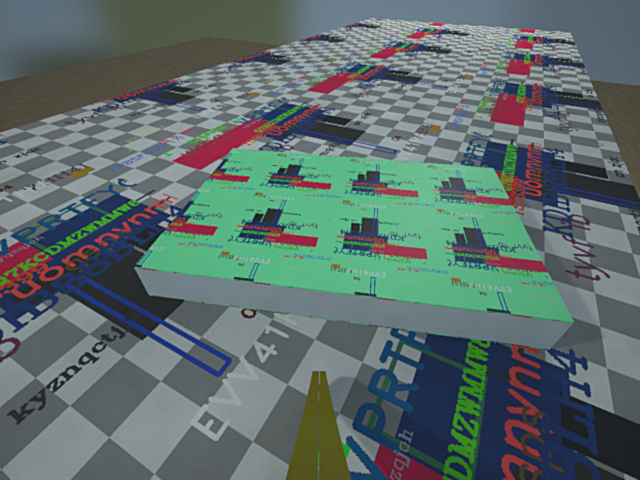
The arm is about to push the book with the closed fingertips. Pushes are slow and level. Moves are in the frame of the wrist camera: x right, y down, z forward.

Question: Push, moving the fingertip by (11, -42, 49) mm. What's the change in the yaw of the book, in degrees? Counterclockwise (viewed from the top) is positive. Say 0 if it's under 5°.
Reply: 0

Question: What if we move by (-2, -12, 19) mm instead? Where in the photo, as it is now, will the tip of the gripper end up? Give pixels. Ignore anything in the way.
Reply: (315, 340)
